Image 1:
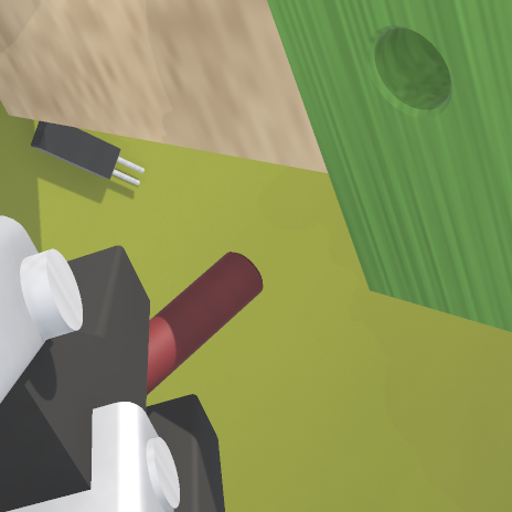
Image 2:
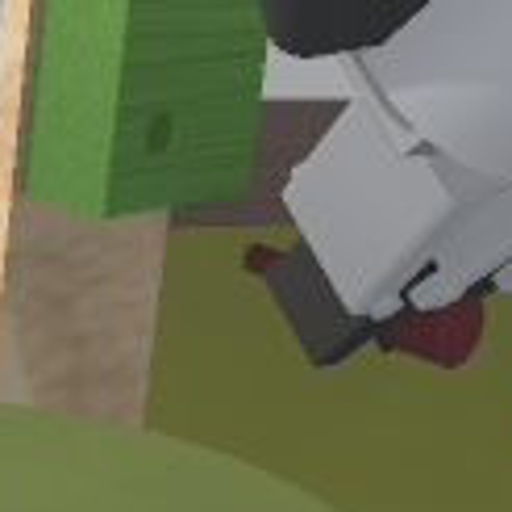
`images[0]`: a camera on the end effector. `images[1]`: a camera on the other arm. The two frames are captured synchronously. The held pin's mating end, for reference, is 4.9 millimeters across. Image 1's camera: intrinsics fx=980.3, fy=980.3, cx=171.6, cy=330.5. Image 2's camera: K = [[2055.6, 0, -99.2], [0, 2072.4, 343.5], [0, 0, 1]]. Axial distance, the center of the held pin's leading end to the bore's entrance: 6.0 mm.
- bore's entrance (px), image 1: (407, 73)
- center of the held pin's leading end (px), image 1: (246, 270)
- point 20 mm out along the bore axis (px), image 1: (211, 242)
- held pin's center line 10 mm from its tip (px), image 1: (171, 337)
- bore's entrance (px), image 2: (161, 134)
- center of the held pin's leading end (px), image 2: (251, 256)
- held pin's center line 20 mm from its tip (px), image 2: (353, 292)
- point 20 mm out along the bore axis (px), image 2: (265, 165)
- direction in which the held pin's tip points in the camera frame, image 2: [-0.67, -0.30, 0.68]
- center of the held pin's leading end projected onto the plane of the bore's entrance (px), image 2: (221, 246)
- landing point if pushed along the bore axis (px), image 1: (288, 232)
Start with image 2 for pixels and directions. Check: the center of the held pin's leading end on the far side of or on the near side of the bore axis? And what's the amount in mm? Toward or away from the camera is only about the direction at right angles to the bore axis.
23.9 mm to the far side
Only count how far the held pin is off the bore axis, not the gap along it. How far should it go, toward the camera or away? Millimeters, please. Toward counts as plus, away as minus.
+23.9 mm
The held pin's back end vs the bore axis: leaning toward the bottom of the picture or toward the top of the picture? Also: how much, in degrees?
0 degrees
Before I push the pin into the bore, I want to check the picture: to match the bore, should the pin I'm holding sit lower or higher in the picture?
higher
